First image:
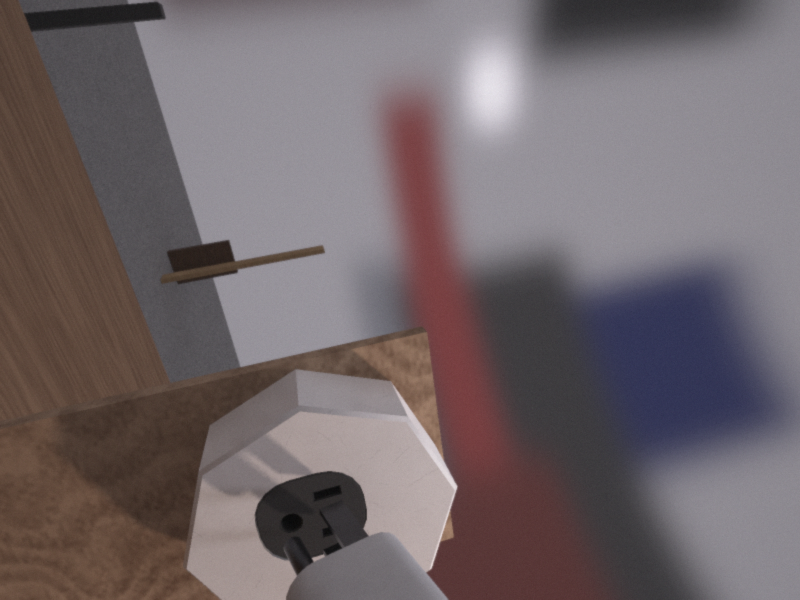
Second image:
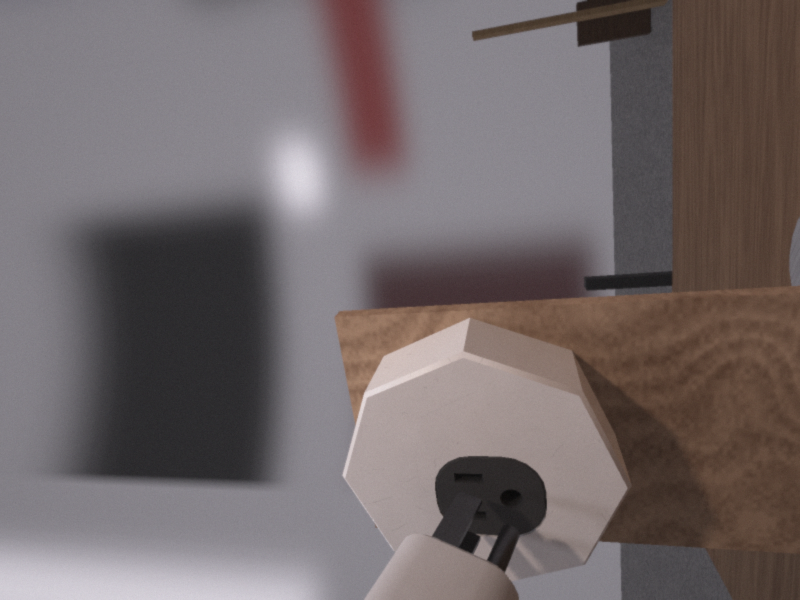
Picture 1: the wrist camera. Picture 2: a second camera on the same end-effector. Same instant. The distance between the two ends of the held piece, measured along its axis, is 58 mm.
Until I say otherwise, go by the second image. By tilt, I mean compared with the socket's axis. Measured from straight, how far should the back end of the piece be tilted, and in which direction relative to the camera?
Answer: 2°, toward the camera
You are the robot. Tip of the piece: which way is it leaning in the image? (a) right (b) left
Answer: a
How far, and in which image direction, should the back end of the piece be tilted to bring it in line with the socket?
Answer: 18° to the right
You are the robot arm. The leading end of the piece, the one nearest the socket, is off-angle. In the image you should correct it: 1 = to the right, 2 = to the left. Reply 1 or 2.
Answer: 2
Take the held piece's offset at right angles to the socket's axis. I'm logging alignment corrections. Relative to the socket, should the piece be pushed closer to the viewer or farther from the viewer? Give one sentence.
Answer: It should be pushed closer to the viewer.
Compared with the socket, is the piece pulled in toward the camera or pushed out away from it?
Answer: Pushed out
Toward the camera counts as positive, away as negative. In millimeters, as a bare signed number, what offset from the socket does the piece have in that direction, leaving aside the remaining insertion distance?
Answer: -1.1
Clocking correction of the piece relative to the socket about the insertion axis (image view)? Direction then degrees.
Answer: CCW 7 deg
